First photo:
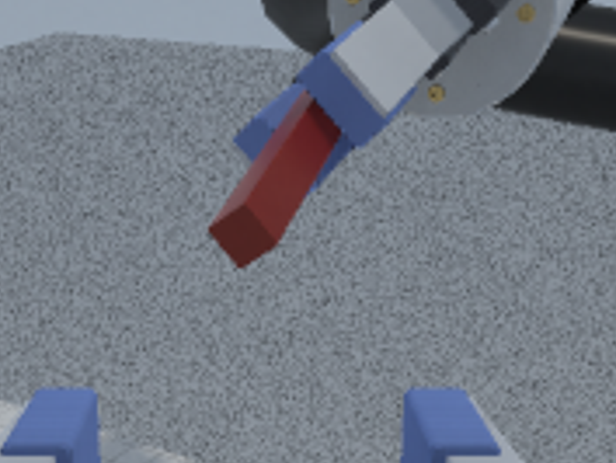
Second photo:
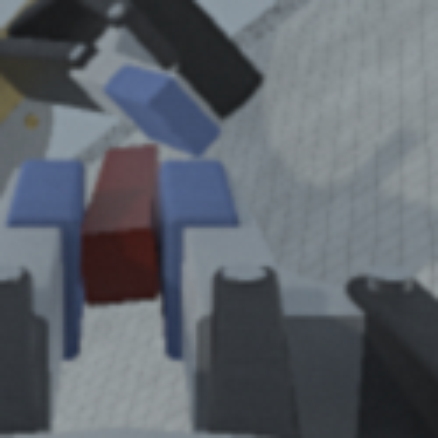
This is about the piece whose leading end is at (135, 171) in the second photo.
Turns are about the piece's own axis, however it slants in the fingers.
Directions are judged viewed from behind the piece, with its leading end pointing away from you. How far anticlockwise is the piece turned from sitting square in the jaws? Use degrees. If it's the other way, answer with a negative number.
7.2
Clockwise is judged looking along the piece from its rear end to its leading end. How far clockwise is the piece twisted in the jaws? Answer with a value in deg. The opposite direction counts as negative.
-7.2
